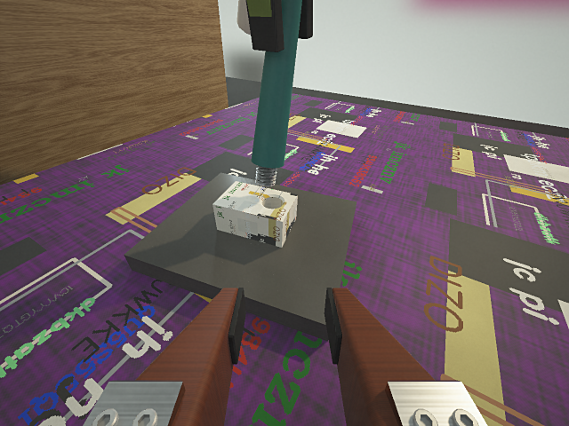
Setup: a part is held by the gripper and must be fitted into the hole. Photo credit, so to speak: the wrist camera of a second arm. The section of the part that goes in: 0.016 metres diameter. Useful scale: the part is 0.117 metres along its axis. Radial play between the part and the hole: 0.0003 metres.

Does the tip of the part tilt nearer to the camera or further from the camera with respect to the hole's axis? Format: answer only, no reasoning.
nearer
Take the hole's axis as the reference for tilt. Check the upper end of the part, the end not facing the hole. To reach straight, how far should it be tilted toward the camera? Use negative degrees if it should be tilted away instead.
9°
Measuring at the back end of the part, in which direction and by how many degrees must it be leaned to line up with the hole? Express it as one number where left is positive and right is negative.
+7°
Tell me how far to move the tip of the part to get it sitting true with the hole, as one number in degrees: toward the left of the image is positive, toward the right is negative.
-7°
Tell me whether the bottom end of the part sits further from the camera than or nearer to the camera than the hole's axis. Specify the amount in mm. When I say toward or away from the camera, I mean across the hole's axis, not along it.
further, 7.7 mm
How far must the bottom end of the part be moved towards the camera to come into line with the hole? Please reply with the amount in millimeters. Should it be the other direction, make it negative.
7.7
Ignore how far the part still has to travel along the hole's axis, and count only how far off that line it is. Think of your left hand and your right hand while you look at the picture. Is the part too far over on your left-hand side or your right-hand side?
It's too far over on the left-hand side.
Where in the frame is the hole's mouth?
(272, 201)
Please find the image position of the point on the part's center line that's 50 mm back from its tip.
(273, 116)
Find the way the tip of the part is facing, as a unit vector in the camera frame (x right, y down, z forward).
[-0.15, 0.88, 0.44]
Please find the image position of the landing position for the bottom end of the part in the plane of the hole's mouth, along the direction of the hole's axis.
(265, 195)
